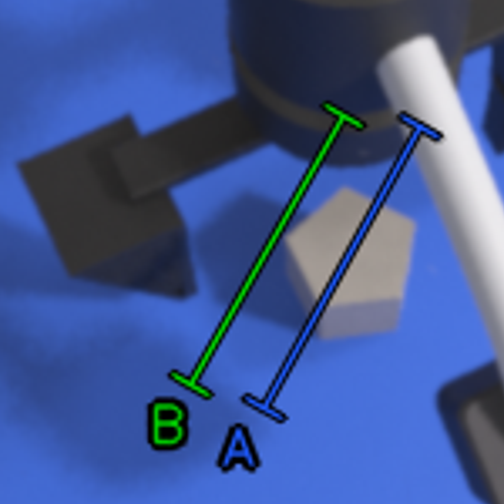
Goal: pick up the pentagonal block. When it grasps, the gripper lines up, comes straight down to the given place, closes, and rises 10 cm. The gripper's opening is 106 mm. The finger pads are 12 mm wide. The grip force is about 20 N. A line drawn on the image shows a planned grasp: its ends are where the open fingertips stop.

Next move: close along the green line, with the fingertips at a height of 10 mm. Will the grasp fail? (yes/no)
yes
